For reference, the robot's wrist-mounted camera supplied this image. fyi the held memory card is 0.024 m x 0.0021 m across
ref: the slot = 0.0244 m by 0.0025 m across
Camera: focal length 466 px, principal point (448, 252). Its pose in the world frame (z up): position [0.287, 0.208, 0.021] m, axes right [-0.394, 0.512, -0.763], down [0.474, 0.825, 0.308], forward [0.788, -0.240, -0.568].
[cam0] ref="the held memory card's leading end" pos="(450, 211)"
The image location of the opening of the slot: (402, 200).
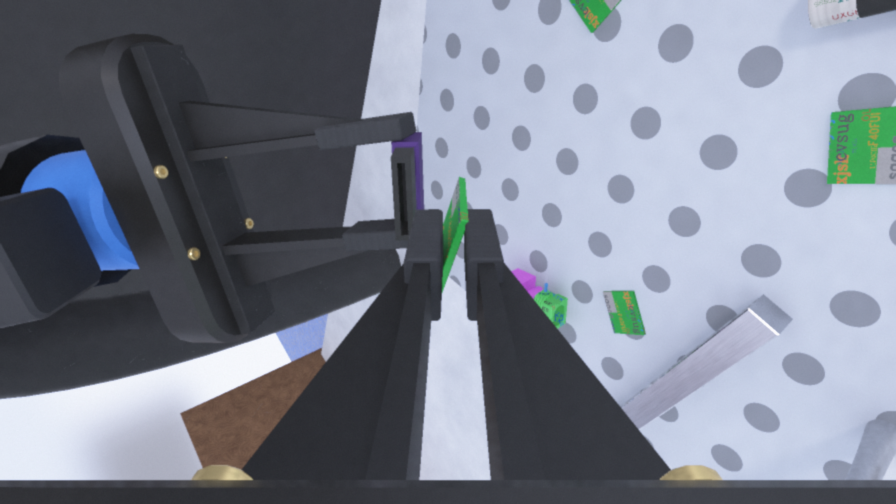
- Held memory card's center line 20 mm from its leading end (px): (450, 239)
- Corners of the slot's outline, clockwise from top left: (396, 163), (404, 162), (408, 235), (401, 235)
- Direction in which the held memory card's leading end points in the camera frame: [0.01, -0.48, 0.88]
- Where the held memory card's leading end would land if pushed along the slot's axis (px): (450, 208)
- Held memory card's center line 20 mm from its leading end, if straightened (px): (450, 235)

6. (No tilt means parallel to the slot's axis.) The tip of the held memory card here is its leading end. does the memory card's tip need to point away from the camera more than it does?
yes

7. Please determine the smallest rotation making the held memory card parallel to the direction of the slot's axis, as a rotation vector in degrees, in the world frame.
[1, -2, 3]

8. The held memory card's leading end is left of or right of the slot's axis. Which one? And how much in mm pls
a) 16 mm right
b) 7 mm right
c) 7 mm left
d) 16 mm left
a

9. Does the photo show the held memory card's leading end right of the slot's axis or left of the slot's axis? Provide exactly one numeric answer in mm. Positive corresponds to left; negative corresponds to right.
-16

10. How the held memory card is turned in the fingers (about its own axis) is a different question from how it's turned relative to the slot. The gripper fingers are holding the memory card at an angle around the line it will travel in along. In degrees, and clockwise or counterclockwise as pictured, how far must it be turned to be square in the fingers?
18 degrees, counterclockwise

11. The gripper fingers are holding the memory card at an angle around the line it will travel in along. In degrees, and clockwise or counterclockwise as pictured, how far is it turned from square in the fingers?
18 degrees, clockwise

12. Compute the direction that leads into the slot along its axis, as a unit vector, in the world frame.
[0.51, -0.56, -0.65]

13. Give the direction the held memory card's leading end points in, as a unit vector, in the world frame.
[0.46, -0.60, -0.65]

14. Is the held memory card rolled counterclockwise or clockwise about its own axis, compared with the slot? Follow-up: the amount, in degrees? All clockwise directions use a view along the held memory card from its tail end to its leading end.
18° clockwise

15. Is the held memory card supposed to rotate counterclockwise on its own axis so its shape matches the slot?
Yes
